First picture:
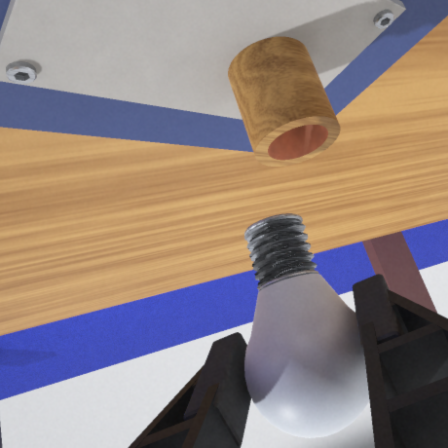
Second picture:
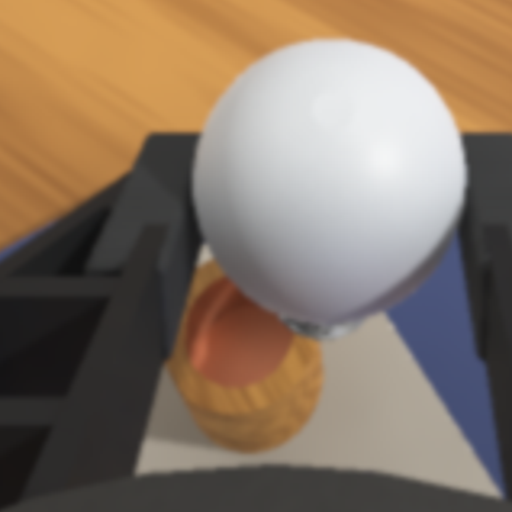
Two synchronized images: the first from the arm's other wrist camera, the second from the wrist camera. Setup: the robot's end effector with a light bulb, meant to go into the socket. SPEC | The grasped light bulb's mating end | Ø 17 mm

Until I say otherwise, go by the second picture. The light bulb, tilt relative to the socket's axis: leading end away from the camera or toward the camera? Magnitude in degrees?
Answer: Away, 1 degree
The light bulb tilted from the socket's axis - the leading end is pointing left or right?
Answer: Left
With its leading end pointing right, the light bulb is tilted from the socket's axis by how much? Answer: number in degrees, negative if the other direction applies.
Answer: -3
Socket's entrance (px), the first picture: (298, 143)
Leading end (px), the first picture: (273, 225)
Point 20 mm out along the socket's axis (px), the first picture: (322, 204)
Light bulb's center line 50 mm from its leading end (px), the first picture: (327, 419)
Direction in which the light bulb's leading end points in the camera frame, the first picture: [-0.29, -0.89, 0.36]
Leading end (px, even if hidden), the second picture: (324, 283)
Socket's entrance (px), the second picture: (239, 327)
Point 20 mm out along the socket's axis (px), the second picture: (226, 284)
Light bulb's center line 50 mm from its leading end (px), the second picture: (332, 123)
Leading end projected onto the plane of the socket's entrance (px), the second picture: (328, 325)
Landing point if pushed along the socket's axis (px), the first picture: (252, 164)
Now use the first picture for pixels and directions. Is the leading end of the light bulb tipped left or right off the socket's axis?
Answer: Right
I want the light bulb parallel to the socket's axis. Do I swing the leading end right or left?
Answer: Left
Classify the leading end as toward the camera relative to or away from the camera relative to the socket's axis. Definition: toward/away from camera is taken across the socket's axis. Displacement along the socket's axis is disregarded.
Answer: Away
